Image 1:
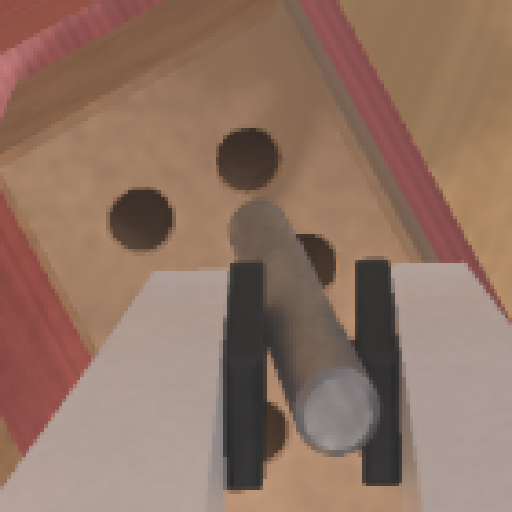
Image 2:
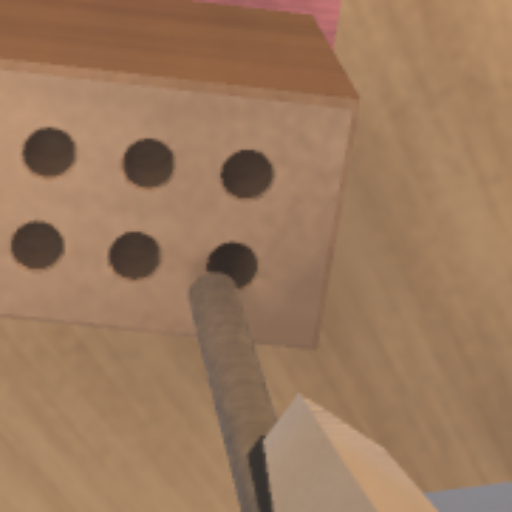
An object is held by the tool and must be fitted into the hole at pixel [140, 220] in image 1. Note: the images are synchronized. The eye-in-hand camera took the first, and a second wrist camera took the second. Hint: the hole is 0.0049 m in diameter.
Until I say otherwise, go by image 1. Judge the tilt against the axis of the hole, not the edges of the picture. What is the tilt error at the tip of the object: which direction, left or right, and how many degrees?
Left, 2.9°
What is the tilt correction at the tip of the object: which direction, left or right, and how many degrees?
Right, 2.9°
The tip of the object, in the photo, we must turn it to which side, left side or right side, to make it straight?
right
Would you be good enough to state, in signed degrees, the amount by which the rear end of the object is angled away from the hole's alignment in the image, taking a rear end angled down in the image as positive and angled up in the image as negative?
-4.7°
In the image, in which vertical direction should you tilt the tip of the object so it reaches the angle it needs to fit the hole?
Up
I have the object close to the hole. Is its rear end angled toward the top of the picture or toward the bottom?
Top
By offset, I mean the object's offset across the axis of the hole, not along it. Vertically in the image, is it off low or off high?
High
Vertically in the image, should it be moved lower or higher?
Lower
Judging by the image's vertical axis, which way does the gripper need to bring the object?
Down
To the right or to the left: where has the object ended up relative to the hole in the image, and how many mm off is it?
To the right, 8.9 mm
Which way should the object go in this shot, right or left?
It should go left.
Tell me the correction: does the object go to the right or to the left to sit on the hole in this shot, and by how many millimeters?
To the left, 8.9 millimeters
